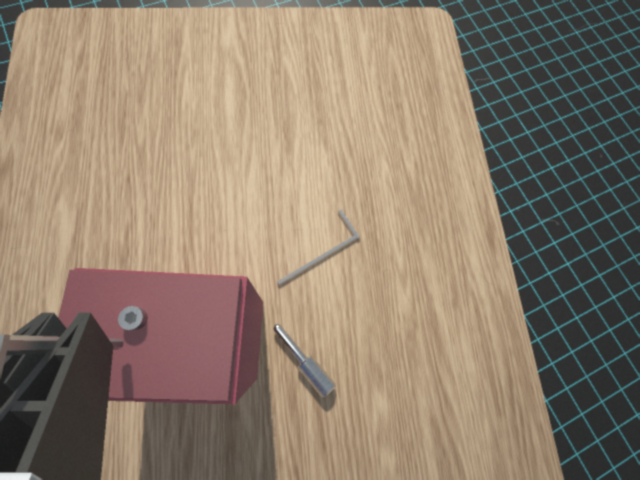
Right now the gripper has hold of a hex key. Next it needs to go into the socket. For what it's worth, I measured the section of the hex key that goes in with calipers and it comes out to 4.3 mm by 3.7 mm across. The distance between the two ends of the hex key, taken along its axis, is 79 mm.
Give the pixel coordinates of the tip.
x=118, y=344

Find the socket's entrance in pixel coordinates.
x=130, y=317

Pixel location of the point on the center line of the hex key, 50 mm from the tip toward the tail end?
x=59, y=344

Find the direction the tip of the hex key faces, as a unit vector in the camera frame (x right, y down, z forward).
[-0.20, 0.27, 0.94]

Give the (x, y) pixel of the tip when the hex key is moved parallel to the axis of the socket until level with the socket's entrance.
x=121, y=344

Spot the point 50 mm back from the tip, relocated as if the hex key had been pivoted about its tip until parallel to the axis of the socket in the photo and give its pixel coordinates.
x=35, y=345

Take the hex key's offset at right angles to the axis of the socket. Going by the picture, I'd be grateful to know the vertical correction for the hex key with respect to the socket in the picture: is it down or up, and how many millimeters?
Up, 10.9 mm

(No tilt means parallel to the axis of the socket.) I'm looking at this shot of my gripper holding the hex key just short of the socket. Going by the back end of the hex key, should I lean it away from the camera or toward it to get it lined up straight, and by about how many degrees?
Away from the camera, 7°

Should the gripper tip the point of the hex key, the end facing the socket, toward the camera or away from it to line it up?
Toward the camera

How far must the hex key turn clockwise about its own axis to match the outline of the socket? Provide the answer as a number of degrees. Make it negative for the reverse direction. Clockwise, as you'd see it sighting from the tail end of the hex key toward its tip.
2

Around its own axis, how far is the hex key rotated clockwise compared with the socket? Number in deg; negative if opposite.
-2

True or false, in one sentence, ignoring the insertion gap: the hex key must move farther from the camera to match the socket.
False, it must not move farther from the camera.

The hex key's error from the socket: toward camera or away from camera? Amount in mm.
Away from camera, 1.2 mm.

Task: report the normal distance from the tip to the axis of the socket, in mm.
10.9 mm
